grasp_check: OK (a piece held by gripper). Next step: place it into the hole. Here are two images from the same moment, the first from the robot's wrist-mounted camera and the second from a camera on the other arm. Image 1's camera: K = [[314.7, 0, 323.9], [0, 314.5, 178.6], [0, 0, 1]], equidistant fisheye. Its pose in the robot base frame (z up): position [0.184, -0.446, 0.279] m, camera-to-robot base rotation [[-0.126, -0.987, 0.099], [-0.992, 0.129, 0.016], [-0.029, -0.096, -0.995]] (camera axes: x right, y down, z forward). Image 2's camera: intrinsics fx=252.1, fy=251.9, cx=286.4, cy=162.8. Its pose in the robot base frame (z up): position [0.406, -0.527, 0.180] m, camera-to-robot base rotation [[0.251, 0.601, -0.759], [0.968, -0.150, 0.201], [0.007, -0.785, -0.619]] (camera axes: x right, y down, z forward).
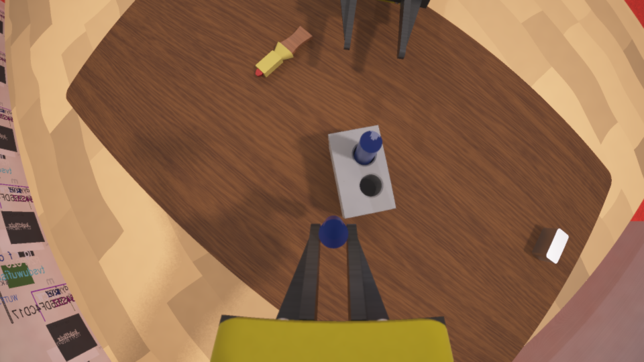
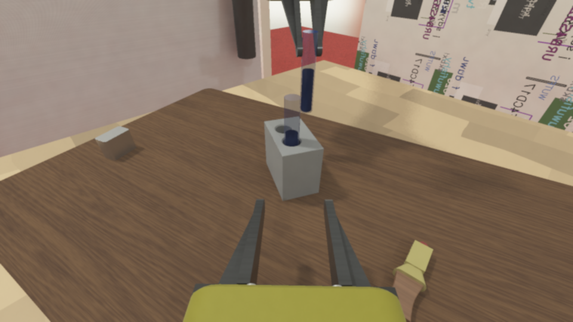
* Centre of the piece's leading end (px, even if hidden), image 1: [333, 225]
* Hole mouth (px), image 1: [370, 185]
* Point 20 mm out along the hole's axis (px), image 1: [374, 183]
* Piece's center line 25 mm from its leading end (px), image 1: [333, 227]
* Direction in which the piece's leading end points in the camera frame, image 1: [0.03, 0.09, 1.00]
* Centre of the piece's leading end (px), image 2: [305, 110]
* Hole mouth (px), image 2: [283, 128]
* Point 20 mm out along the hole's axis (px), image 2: [283, 109]
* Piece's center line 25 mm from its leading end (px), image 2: [307, 88]
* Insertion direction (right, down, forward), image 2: [-0.01, 0.79, 0.62]
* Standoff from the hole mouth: 3.7 mm
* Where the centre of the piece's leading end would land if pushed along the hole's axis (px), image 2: [305, 113]
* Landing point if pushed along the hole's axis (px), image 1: [333, 224]

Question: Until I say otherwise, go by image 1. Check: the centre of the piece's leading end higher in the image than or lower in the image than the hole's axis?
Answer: Lower

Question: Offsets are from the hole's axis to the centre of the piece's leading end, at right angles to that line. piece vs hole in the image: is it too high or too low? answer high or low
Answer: low

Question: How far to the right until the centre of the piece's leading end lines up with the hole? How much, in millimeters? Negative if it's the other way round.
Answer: 27.0

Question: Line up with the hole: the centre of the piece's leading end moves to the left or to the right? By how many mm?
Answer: 27.0 mm right
